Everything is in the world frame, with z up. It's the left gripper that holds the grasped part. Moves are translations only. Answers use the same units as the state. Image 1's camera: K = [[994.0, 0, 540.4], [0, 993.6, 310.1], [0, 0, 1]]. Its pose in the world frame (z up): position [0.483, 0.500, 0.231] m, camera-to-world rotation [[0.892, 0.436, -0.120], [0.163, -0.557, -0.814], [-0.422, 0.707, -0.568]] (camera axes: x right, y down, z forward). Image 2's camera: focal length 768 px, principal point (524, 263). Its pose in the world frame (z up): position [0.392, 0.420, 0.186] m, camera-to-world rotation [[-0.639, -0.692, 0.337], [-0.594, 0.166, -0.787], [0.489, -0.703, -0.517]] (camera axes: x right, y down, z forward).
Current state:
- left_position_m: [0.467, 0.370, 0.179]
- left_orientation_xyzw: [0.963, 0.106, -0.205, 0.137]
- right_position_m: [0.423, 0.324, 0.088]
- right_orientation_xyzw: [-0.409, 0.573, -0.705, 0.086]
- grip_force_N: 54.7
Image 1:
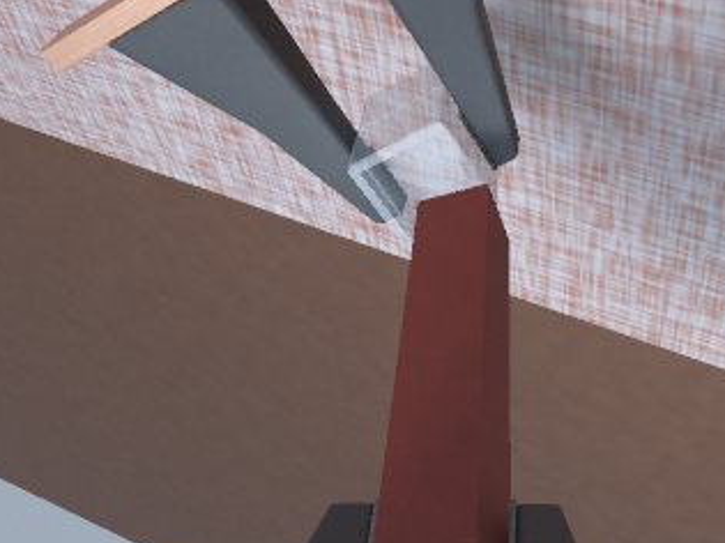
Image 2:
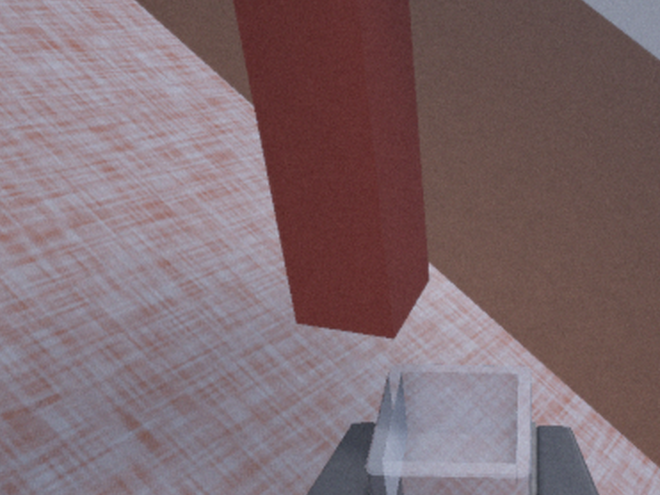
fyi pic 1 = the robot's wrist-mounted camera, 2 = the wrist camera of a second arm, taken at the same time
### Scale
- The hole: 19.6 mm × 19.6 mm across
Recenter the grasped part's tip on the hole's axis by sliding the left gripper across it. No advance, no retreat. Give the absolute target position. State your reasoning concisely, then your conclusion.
Now at [0.467, 0.370, 0.179]
Move by [-0.007, -0.007, 0.006]
x: 0.467 - 0.007 = 0.460
y: 0.370 - 0.007 = 0.363
z: 0.179 + 0.006 = 0.185
Answer: [0.460, 0.363, 0.185]
